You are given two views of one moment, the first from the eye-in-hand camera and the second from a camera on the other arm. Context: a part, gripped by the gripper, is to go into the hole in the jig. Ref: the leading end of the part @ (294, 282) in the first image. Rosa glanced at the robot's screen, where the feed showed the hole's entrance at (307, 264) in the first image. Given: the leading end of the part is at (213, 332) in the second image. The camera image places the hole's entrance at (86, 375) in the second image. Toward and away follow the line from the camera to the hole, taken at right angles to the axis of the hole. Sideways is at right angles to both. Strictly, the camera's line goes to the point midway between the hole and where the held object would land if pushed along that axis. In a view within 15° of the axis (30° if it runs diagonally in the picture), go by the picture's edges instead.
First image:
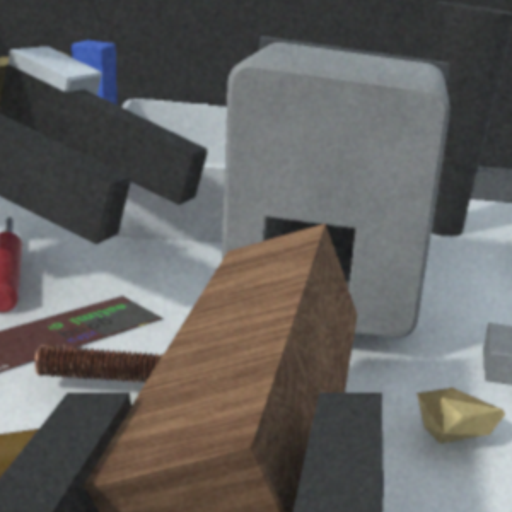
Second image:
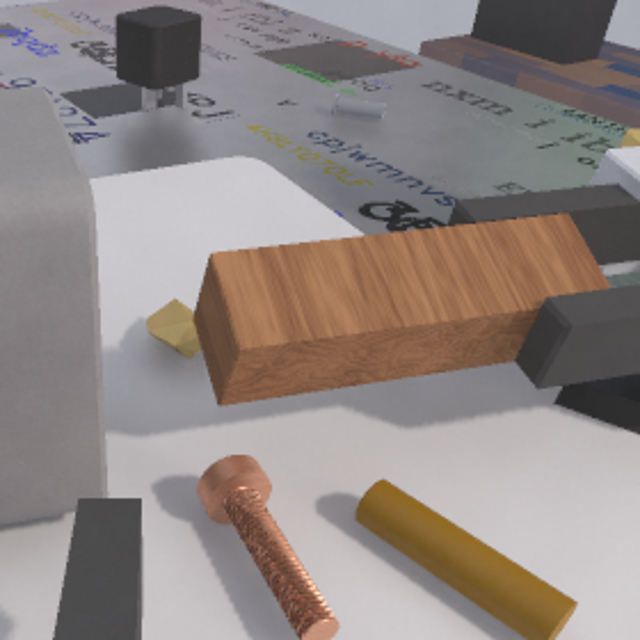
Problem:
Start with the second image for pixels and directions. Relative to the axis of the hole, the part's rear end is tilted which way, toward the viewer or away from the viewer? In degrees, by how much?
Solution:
0°
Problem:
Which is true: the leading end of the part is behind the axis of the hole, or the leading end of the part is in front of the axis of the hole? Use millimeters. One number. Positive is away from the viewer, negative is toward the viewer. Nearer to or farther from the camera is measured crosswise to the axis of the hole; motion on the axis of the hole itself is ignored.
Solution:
-4.7
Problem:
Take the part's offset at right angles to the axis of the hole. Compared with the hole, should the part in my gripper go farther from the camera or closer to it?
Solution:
It should go farther from the camera.
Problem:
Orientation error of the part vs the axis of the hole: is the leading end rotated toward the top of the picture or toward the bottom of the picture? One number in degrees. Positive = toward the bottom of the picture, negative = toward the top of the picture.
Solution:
0
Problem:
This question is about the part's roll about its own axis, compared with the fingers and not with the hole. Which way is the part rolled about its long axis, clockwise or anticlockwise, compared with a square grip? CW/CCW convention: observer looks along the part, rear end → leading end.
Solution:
anticlockwise
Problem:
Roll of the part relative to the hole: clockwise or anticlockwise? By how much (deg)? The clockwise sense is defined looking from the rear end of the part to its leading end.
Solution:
anticlockwise, 24°
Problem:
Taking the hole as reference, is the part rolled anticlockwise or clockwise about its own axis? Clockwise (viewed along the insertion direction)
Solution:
anticlockwise
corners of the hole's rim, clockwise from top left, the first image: (265, 217), (355, 229), (346, 310), (260, 299)
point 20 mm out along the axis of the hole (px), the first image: (299, 288)
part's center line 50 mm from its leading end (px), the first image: (263, 365)
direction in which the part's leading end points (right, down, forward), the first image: [0.00, -0.42, 0.91]
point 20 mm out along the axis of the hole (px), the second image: (158, 365)
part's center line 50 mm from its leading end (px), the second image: (383, 309)
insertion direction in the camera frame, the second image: [-0.97, 0.14, -0.20]
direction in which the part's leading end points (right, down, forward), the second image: [-0.97, 0.15, -0.20]
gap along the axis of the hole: 35.0 mm
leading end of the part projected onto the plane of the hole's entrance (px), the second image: (84, 349)
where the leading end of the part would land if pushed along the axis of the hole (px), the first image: (309, 242)
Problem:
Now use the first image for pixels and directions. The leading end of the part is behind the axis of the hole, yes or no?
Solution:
no
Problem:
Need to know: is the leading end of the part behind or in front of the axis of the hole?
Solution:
in front
